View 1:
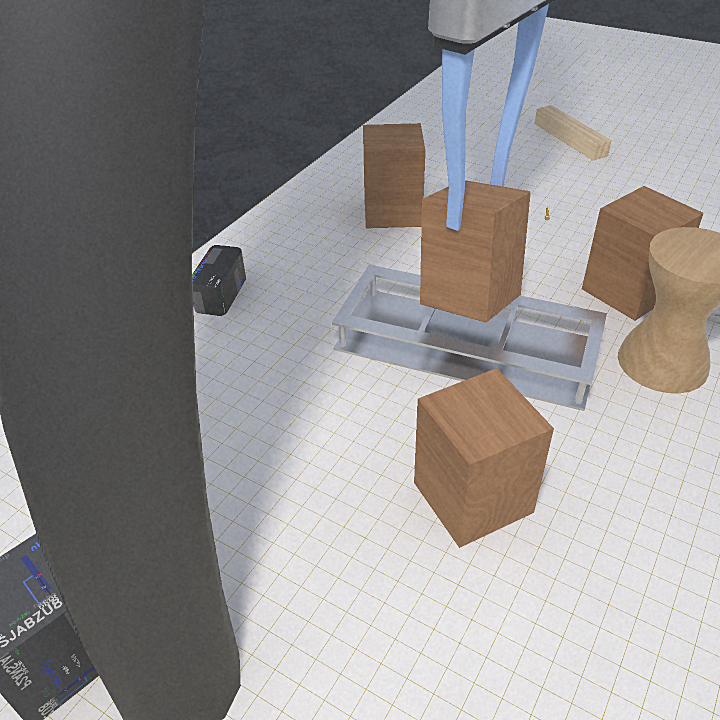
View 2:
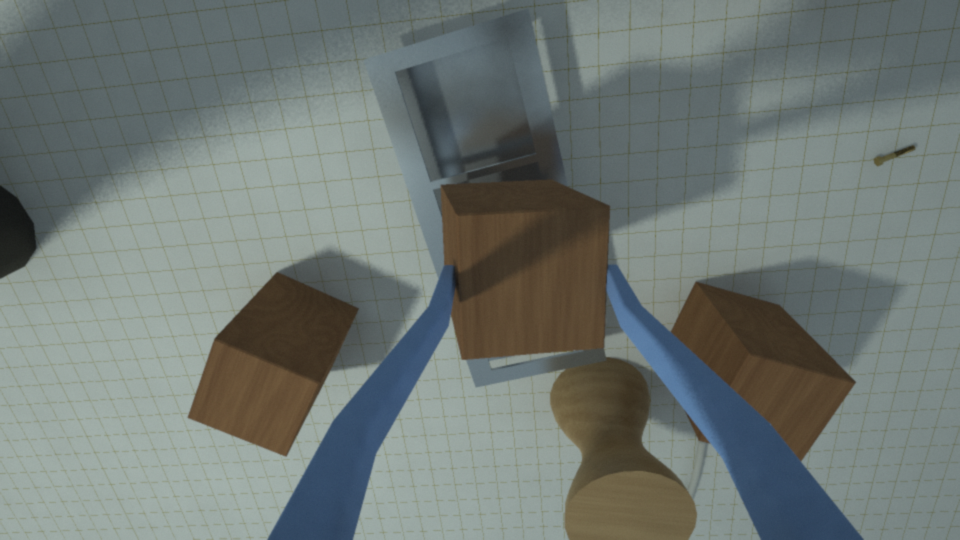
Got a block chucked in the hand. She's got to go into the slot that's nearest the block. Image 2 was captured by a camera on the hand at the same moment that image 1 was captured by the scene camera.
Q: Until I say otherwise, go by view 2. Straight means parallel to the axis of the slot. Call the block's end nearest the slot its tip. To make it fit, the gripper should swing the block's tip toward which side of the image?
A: Right
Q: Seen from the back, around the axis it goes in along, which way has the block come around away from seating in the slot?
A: Clockwise
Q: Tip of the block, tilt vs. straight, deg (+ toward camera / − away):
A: -8°
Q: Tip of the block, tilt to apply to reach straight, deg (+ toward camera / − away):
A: 8°
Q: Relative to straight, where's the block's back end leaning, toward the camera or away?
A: It's leaning toward the camera.
